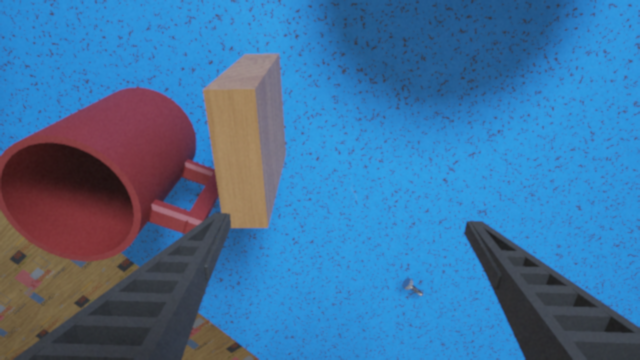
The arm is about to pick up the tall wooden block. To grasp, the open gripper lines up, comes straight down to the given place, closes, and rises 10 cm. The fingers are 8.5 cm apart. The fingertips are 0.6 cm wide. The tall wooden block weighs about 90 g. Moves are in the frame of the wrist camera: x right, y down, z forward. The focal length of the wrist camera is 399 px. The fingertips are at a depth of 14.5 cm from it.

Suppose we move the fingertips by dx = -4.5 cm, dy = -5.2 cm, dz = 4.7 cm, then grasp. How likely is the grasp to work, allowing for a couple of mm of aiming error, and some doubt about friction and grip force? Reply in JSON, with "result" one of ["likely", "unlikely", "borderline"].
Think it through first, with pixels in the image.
Open fingertips: (158, 102) and (335, 108)
Their height above the table: 7.7 cm
Way in: clear.
The fingers overlap it by 1.9 cm from their tips.
Width at the pads: 2.1 cm
Once gripped, the pads press on it head-on.
Weight: about 90 g
Center of mass: (255, 130), 2.3 cm horizontally from the middle of where it's gripped
The pads can hold that.
Answer: {"result": "likely"}
